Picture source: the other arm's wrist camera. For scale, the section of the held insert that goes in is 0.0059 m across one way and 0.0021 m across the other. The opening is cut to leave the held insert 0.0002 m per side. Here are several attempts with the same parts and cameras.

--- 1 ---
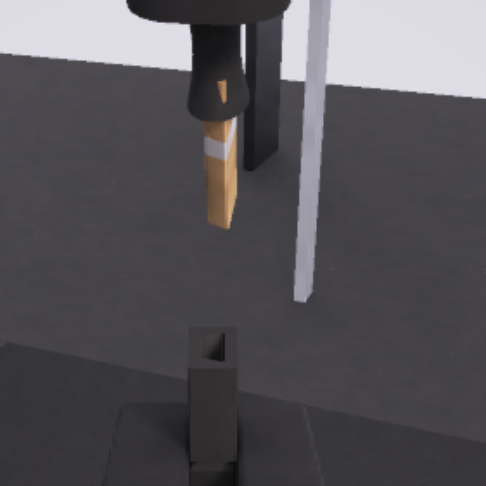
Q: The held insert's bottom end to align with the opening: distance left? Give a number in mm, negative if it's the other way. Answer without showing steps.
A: 1
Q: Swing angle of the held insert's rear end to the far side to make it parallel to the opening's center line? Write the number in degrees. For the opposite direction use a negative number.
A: 13
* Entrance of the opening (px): [212, 346]
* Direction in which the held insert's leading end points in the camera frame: [0.03, 0.69, 0.72]

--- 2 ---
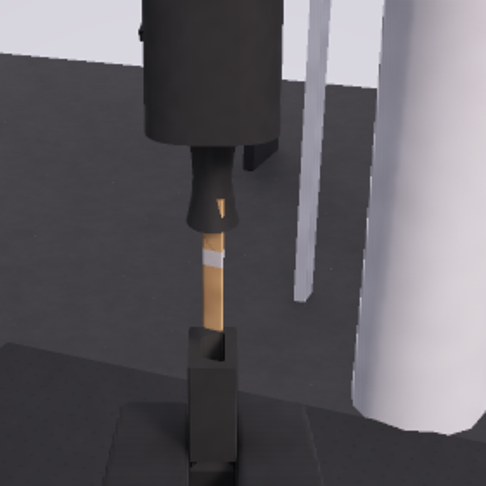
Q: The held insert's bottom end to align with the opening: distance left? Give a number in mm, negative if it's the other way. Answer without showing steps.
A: 0
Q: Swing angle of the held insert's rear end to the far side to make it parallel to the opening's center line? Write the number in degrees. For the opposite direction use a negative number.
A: 0
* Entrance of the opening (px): [212, 346]
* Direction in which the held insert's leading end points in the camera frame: [0.00, 0.84, 0.55]

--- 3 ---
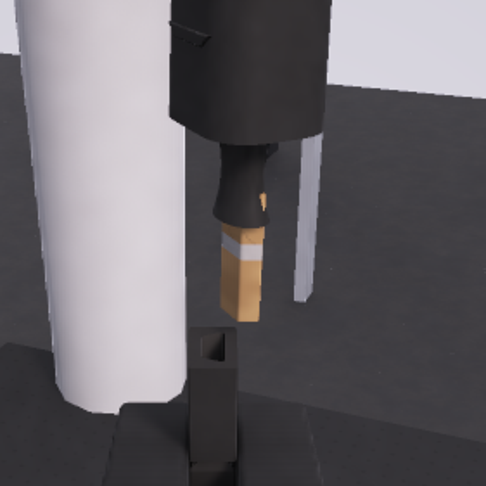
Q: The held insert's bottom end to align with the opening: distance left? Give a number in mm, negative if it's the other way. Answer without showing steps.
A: 3
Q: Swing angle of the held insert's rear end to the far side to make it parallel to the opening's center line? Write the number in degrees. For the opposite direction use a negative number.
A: 0
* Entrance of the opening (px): [212, 346]
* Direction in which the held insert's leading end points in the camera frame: [-0.02, 0.84, 0.54]

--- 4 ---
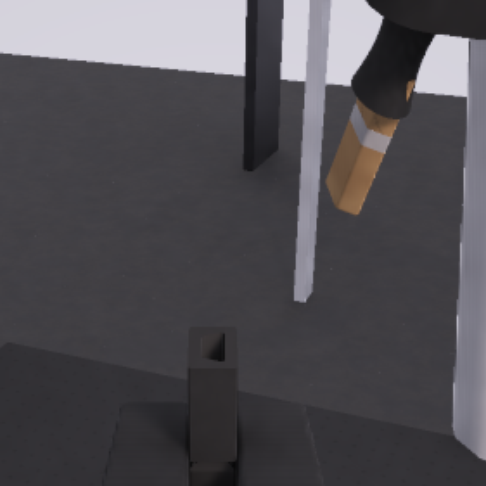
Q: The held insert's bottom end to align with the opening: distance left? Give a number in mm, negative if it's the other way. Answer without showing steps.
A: 12
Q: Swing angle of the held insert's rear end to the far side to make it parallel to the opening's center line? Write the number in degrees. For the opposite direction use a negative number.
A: 16
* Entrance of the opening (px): [212, 346]
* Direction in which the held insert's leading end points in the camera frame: [-0.22, 0.62, 0.75]

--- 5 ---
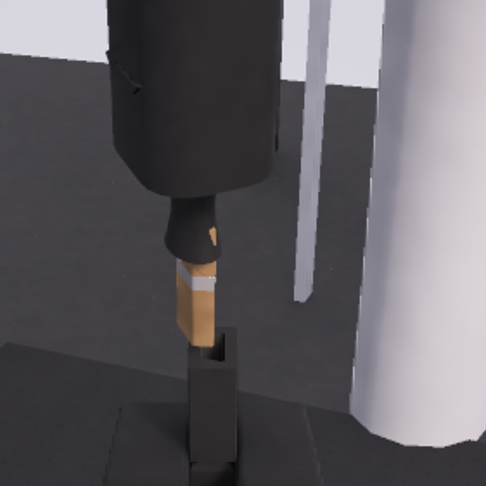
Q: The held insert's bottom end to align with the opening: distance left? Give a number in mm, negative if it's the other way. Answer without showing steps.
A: -2
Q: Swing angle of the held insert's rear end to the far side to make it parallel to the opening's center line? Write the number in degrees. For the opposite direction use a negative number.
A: 10
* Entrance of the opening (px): [212, 346]
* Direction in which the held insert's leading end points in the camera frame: [-0.01, 0.72, 0.69]

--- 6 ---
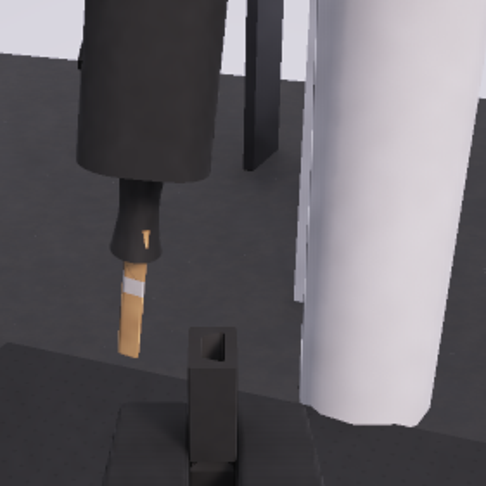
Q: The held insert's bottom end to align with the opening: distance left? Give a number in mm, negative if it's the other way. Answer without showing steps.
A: -9
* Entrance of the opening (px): [212, 346]
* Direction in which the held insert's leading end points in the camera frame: [-0.12, 0.83, 0.54]

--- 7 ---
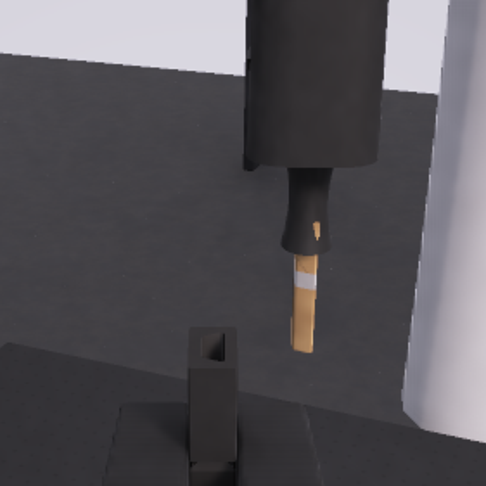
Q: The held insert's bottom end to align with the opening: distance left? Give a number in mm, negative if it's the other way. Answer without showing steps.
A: 9
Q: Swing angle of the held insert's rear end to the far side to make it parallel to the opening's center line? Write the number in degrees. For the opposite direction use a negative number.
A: -4
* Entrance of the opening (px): [212, 346]
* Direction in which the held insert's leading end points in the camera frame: [0.00, 0.87, 0.49]

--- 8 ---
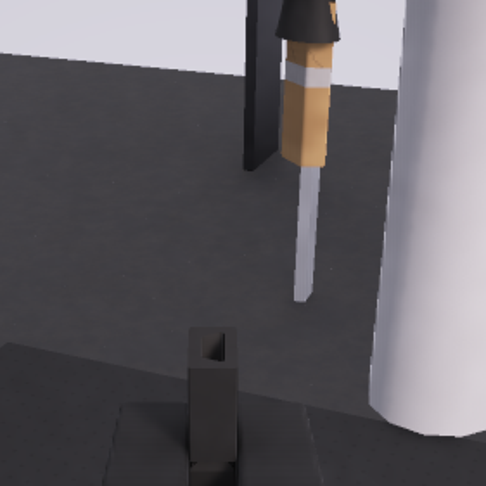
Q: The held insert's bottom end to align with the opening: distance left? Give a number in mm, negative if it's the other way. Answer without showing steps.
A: 8
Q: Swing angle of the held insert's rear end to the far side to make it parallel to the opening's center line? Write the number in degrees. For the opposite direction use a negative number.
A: -2
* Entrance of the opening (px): [212, 346]
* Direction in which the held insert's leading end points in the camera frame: [-0.01, 0.86, 0.51]
